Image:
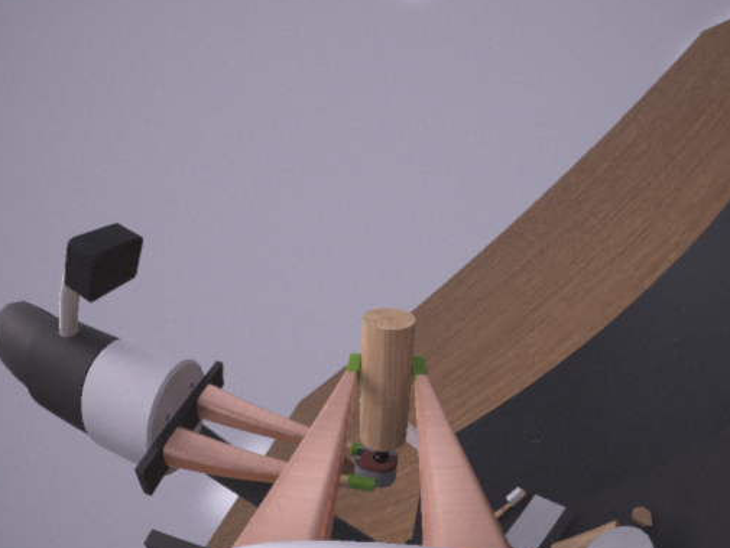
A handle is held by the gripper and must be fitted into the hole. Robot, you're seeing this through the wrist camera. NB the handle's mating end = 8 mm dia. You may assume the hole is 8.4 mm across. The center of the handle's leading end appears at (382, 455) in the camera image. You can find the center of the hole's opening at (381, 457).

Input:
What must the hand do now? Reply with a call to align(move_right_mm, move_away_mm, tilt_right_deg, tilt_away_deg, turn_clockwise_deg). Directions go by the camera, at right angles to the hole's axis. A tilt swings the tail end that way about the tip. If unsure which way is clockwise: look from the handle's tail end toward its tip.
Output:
align(-0.1, -0.1, 0, 0, 0)
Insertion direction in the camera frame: [-0.03, 0.96, 0.26]
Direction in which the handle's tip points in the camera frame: [-0.03, 0.96, 0.26]
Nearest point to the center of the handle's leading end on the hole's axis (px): (381, 455)
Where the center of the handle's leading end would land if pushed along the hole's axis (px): (381, 457)
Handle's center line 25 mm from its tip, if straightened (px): (383, 423)
